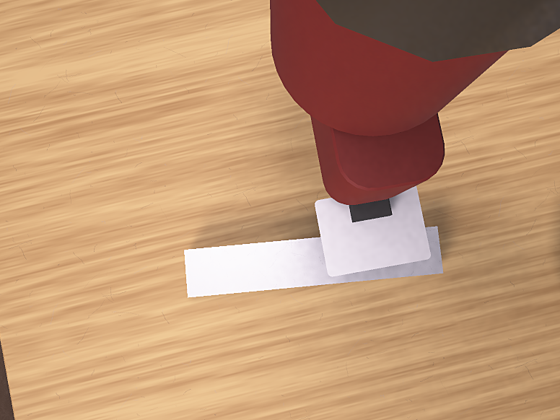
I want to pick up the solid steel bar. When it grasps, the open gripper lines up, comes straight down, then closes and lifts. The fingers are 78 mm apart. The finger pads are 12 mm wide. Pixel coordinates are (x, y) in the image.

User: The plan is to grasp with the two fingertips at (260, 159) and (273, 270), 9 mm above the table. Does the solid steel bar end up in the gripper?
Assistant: No.
